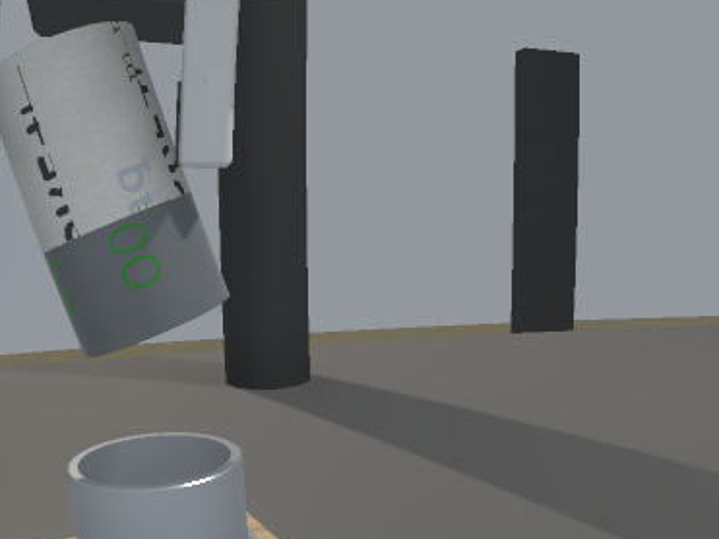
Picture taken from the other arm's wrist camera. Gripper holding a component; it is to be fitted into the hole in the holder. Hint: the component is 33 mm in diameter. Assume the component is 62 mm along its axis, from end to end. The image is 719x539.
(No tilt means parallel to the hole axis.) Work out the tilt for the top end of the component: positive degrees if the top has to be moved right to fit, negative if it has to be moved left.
+18.7°
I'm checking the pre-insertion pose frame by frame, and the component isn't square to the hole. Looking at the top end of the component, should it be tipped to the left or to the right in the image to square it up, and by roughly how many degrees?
To the right, about 18.7°
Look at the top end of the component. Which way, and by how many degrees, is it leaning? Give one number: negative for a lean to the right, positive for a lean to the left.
+18.7°
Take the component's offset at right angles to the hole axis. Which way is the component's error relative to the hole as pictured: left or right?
Right
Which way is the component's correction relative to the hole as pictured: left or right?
Left
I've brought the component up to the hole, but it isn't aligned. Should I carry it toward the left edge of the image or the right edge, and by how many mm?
The left edge, 3 mm
